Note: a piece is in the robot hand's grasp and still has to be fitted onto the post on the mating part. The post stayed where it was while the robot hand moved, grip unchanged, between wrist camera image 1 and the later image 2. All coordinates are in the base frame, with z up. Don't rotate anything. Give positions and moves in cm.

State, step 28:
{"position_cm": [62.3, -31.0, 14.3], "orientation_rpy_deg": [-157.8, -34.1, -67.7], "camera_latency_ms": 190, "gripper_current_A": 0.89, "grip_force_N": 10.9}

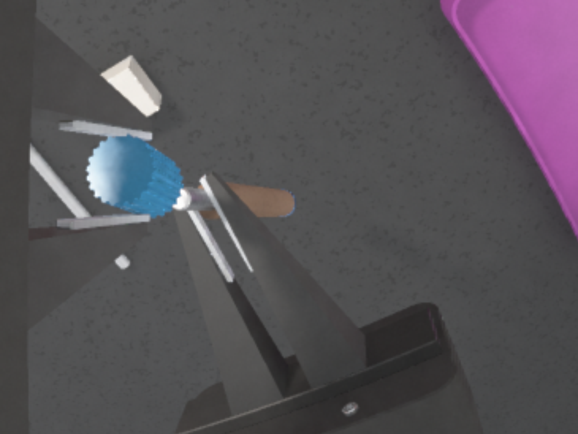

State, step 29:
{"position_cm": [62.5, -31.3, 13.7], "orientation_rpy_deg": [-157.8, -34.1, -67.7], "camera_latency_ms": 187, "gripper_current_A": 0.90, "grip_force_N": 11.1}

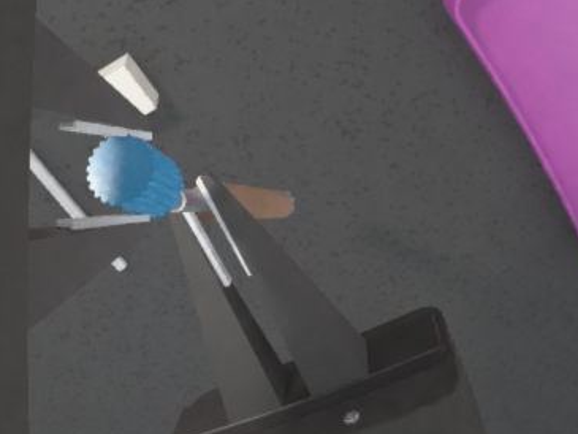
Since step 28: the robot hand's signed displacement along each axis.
[0.2, -0.3, -0.6]
